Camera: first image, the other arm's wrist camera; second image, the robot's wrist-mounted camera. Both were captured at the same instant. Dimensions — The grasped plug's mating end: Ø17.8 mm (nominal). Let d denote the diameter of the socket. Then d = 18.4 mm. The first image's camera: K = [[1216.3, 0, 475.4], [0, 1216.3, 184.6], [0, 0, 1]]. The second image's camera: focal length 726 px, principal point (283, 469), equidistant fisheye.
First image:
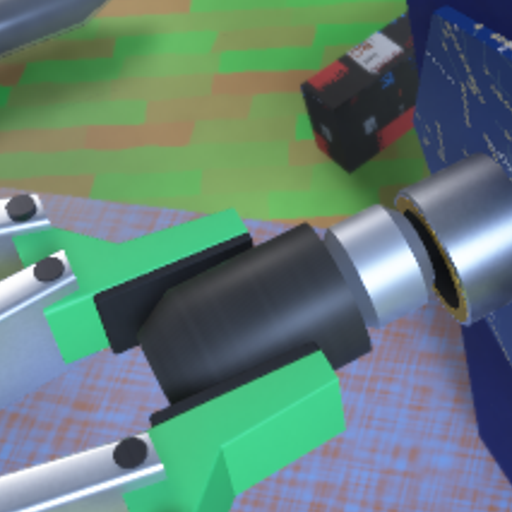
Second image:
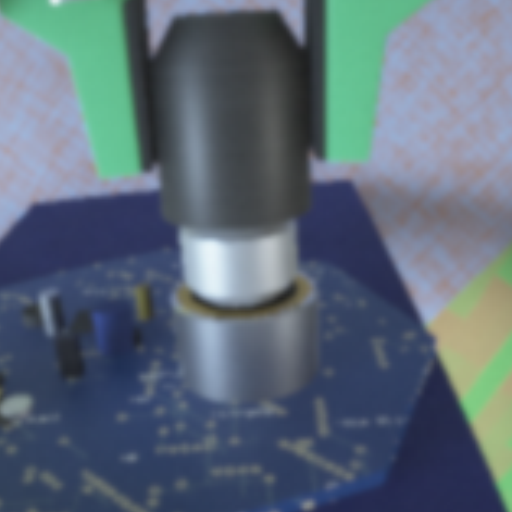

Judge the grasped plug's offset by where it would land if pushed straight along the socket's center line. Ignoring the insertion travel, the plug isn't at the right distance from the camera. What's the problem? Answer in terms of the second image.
It's too close to the camera.

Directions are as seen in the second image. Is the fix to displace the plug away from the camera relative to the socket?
Yes
